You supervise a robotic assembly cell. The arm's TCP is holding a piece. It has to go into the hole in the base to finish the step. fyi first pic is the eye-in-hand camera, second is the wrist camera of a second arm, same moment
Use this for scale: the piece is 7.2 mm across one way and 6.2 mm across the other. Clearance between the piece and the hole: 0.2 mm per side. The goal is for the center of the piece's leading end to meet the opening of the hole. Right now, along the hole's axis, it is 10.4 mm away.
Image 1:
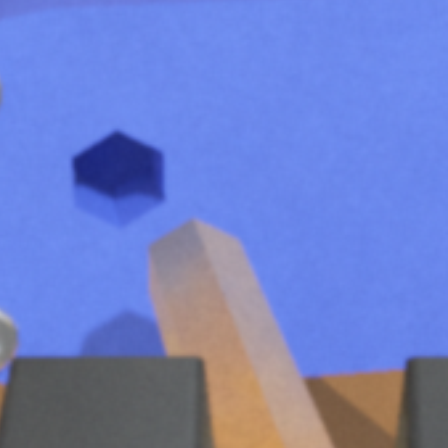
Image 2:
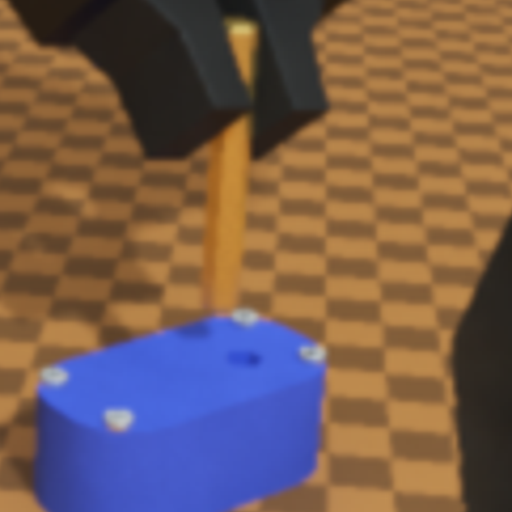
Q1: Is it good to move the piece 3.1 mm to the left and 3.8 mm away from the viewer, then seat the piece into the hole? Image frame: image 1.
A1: Not yet. That move goes the wrong way. Shift the piece 3.1 mm to the left and 3.8 mm toward the viewer. Then push it straight in.
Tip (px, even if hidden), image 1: [193, 264]
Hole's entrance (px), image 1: [118, 179]
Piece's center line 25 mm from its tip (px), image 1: [251, 419]
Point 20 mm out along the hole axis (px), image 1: [147, 280]
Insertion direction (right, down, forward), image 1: [-0.18, -0.37, 0.91]
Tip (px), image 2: [219, 306]
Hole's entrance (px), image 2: [242, 358]
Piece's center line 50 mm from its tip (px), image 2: [236, 43]
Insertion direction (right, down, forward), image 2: [-0.04, 0.94, 0.34]
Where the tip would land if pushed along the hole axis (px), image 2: [215, 358]
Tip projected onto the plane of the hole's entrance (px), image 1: [175, 214]
